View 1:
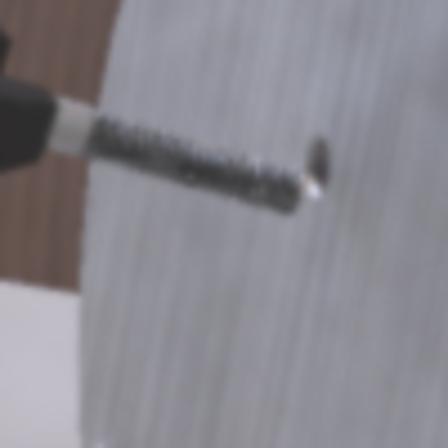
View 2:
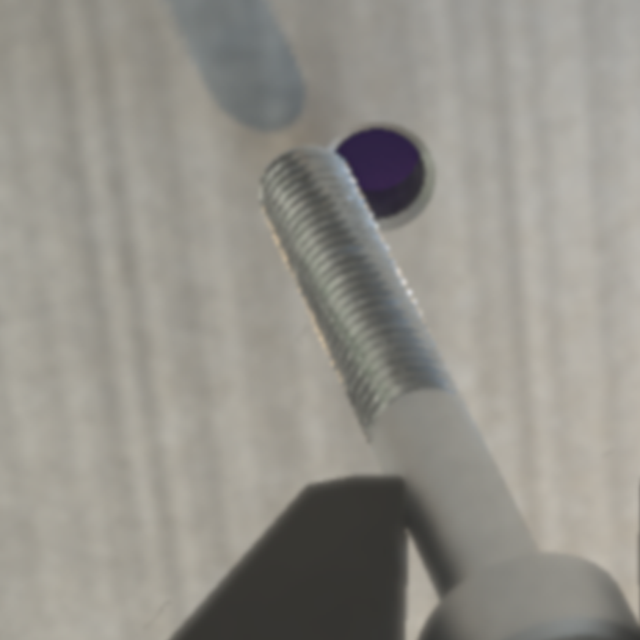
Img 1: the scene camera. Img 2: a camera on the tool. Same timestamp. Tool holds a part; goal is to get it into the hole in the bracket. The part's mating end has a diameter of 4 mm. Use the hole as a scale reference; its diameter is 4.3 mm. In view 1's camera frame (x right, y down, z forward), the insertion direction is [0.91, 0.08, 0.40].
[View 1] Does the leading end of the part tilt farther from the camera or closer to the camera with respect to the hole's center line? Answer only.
Closer
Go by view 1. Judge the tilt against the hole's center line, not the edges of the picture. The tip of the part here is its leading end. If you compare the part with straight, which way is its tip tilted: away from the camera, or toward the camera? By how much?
Toward the camera, 7 degrees
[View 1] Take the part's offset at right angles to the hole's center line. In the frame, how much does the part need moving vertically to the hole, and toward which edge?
2.3 mm, toward the top edge
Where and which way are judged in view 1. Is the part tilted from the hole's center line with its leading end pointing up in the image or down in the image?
Down
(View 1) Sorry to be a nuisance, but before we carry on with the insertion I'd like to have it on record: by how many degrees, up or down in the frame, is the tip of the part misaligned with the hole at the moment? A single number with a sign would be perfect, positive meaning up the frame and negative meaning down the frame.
-15°
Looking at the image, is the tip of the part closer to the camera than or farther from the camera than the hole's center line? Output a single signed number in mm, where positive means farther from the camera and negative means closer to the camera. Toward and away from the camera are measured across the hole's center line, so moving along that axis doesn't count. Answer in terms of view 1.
-2.4
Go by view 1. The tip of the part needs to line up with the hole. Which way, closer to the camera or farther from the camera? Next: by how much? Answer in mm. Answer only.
Farther, 2.4 mm
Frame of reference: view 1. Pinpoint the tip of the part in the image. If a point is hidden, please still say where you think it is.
(296, 194)
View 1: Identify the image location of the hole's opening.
(317, 165)
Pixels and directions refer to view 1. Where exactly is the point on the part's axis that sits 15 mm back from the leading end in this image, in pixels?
(116, 141)
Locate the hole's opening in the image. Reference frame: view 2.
(376, 177)
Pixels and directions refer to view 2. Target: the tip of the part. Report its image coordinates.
(302, 184)
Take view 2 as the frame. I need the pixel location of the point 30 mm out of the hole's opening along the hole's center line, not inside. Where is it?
(416, 516)
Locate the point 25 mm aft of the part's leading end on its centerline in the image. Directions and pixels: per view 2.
(478, 552)
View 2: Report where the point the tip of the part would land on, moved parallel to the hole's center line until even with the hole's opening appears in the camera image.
(301, 160)
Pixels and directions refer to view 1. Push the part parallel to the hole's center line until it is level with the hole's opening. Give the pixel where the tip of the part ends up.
(328, 195)
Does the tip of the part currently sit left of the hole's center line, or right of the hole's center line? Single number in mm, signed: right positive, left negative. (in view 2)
-3.2
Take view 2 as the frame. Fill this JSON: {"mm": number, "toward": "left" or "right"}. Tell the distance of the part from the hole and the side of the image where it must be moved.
{"mm": 3.2, "toward": "right"}
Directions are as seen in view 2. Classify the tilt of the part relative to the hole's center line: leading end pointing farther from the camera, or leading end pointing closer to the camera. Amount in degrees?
Closer, 11°
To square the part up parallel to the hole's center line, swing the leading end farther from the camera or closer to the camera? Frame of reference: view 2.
Farther
